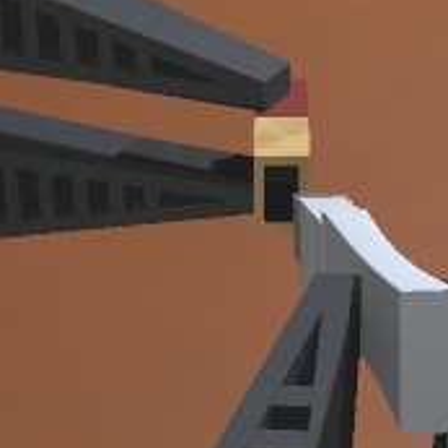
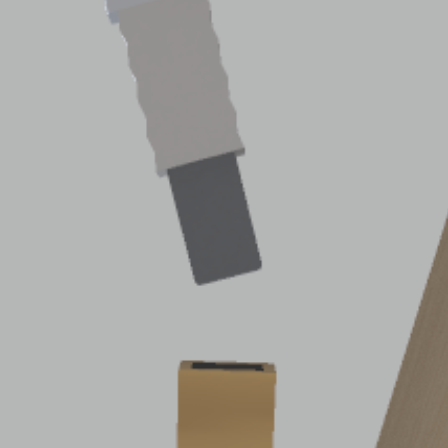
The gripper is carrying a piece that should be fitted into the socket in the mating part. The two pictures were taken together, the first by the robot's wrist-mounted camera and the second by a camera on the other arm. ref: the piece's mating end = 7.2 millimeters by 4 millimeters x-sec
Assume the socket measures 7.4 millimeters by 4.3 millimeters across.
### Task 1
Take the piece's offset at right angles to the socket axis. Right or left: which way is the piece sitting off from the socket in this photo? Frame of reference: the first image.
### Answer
right
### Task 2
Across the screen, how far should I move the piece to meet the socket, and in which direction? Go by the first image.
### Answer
3.4 mm to the left
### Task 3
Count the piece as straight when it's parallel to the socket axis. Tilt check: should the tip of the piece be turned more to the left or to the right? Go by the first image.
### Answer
right
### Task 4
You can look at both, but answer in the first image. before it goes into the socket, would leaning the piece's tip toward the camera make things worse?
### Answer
no
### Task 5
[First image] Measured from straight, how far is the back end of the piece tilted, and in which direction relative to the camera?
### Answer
16°, toward the camera
